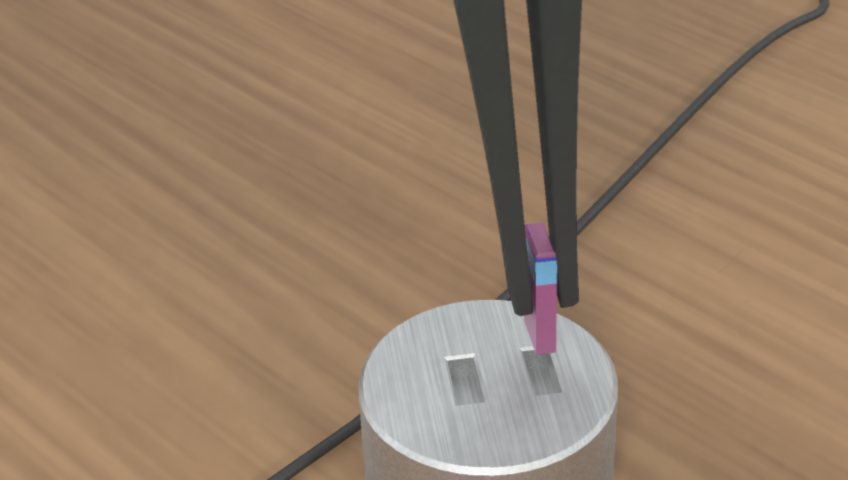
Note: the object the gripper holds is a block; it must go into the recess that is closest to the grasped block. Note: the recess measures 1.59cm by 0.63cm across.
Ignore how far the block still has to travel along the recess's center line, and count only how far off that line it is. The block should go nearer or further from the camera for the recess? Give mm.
Nearer, 3.2 mm.

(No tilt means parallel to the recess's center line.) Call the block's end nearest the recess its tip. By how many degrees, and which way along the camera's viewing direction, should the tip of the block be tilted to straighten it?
6° away from the camera

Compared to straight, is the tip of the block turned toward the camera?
Yes
